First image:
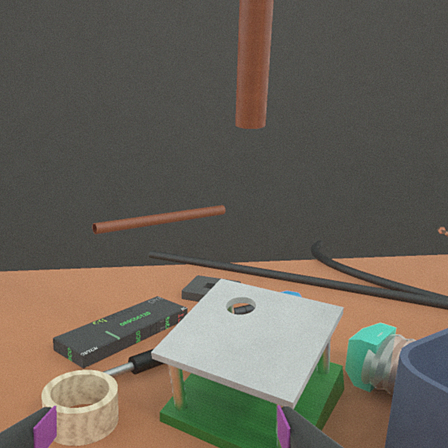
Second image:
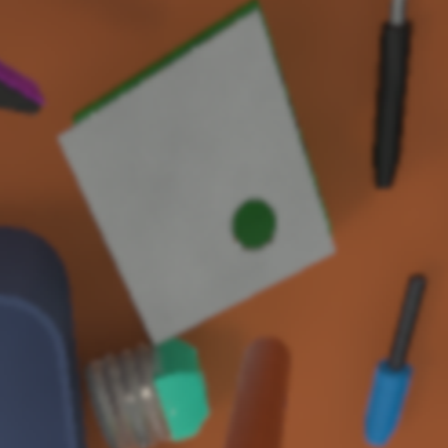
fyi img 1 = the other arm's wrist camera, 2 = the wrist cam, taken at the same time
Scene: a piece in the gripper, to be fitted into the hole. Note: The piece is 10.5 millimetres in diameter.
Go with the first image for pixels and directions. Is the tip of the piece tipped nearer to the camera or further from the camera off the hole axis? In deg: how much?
1 degree further
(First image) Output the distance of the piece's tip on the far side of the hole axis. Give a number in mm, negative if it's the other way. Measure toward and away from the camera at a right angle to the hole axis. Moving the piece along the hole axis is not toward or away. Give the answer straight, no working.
9.5
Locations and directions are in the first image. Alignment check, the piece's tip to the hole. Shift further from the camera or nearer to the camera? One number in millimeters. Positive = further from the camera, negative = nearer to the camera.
-9.5
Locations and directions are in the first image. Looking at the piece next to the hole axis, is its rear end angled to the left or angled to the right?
right
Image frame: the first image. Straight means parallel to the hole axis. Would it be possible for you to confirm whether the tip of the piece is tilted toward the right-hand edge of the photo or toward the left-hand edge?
It is tilted toward the left-hand edge.
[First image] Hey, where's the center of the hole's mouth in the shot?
(240, 305)
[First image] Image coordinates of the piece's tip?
(250, 124)
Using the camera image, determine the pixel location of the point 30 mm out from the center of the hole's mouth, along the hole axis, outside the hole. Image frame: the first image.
(236, 240)
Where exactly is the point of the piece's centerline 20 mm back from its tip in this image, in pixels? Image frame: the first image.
(253, 64)
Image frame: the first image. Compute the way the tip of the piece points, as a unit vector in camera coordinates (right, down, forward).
[0.01, 0.87, 0.49]
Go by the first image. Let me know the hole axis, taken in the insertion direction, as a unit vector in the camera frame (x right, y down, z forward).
[0.11, 0.88, 0.46]
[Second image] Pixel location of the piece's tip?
(267, 362)
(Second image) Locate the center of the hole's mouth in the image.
(254, 225)
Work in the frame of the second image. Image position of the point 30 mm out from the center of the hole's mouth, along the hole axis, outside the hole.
(254, 253)
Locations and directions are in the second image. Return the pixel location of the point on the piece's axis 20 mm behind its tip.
(260, 402)
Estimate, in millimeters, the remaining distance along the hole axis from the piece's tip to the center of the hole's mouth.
70.5 mm
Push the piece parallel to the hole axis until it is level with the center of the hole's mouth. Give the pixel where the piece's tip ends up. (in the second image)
(263, 276)
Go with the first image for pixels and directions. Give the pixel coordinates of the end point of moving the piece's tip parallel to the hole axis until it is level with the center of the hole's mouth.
(258, 291)
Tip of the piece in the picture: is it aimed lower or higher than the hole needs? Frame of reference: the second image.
higher
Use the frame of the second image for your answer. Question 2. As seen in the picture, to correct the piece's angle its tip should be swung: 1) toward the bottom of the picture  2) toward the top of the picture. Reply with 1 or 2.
1
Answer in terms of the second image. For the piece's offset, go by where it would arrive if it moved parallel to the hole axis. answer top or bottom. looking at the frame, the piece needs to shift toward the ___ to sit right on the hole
top
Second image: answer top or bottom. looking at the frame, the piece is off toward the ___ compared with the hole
bottom
